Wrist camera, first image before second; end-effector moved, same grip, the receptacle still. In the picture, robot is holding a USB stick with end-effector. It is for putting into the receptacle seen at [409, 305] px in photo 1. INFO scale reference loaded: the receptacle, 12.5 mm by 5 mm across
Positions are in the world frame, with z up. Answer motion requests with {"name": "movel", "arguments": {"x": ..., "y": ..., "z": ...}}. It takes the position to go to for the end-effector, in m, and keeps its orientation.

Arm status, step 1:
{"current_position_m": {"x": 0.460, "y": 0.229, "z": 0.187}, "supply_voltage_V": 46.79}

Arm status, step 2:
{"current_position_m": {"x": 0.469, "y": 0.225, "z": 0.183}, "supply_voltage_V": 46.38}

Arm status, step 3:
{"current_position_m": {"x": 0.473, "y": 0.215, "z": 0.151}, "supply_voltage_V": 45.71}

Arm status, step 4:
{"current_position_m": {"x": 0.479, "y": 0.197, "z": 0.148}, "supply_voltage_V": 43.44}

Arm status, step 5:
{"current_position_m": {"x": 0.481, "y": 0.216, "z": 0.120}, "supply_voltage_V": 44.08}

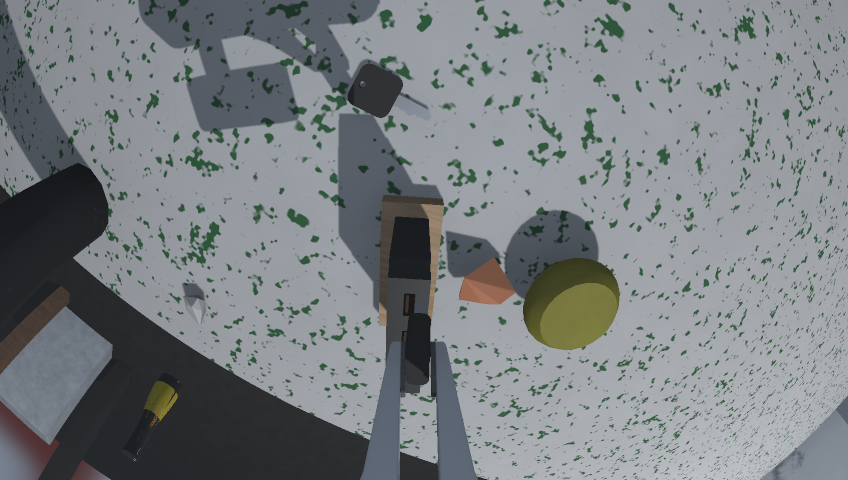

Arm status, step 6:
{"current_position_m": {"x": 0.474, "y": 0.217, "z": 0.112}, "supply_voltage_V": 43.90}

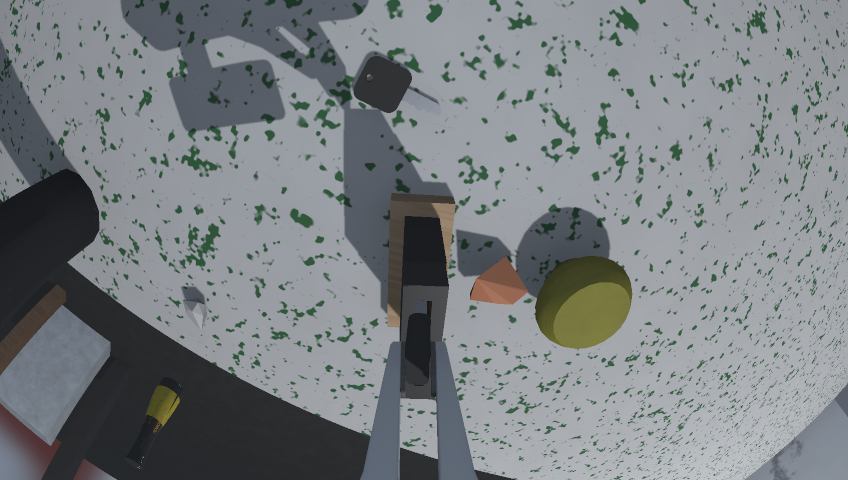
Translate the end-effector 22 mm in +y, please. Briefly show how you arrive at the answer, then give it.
Now at {"x": 0.474, "y": 0.217, "z": 0.112}
Move by {"x": 0.000, "y": 0.022, "z": 0.000}
x: 0.474 + 0.000 = 0.474
y: 0.217 + 0.022 = 0.239
z: 0.112 + 0.000 = 0.112
Answer: {"name": "movel", "arguments": {"x": 0.474, "y": 0.239, "z": 0.112}}
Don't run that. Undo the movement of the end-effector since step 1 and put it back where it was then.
{"name": "movel", "arguments": {"x": 0.460, "y": 0.229, "z": 0.187}}
